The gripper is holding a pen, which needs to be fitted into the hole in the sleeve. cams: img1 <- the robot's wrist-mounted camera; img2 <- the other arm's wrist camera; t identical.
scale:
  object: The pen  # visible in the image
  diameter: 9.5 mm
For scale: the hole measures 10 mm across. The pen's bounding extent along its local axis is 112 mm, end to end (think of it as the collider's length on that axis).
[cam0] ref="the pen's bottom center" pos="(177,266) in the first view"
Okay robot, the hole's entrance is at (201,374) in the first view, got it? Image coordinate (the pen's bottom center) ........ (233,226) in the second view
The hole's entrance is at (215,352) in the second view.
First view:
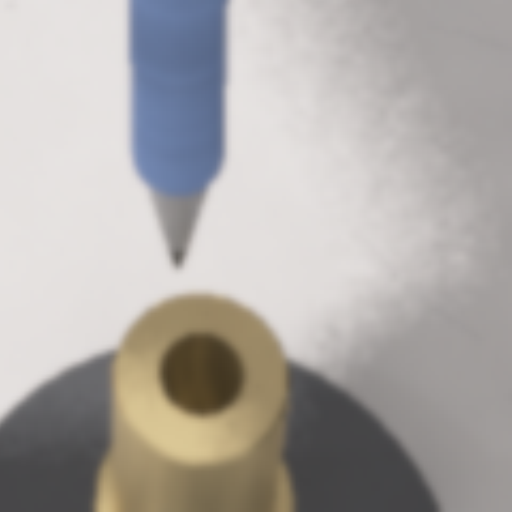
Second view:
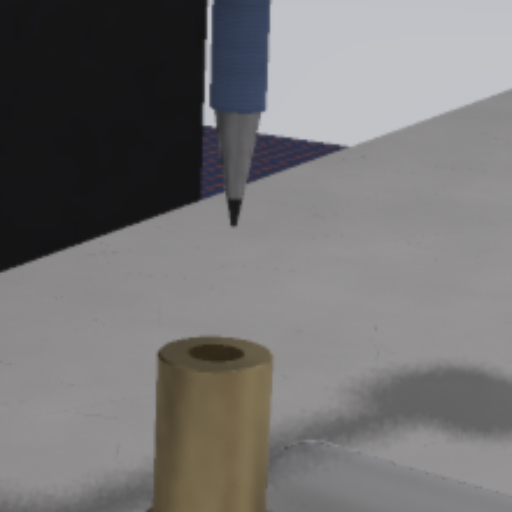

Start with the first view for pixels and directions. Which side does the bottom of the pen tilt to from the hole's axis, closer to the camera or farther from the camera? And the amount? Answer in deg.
closer, 2 degrees
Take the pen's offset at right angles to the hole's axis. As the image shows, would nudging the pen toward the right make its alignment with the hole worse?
No
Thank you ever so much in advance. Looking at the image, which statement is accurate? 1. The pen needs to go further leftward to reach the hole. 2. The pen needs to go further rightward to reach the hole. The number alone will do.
2
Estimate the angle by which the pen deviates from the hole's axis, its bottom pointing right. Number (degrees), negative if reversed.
1
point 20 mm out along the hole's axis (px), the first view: (206,285)
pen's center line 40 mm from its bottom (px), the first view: (178,38)
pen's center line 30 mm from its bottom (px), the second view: (239,53)
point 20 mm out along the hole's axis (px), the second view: (220,243)
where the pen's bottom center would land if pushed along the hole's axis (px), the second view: (228,357)
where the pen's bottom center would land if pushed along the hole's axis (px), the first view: (173,372)
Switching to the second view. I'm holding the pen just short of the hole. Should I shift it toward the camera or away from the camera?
I should shift it away from the camera.
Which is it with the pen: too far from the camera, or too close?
Too close to the camera, 2.3 mm.
